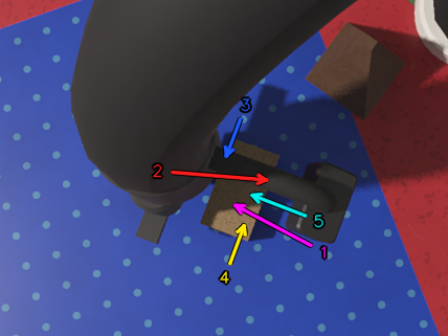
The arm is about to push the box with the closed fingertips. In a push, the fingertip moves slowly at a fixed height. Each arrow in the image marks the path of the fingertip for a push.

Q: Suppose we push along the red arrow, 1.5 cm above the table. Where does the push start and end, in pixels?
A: From (172, 172) to (266, 179)

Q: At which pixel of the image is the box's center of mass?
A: (240, 190)

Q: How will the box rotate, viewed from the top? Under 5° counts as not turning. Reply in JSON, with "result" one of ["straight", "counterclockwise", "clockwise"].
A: {"result": "clockwise"}
